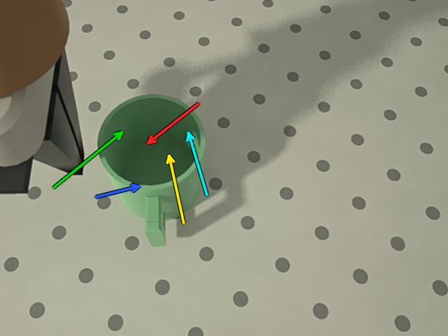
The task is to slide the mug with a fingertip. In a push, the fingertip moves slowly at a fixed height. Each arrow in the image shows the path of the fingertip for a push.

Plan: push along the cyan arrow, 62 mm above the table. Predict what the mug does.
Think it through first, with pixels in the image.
The push goes from [206, 195] to [188, 133].
In the image, it goes mostly up.
The center of mass is at [156, 171]. Projected to the push's height, it's at [153, 157].
The push's line passes right of the center of mass.
Pushing up, right of the center of mass, turns it counterclockwise.
Answer: It slides, and turns counterclockwise by about 35° (seen from above).
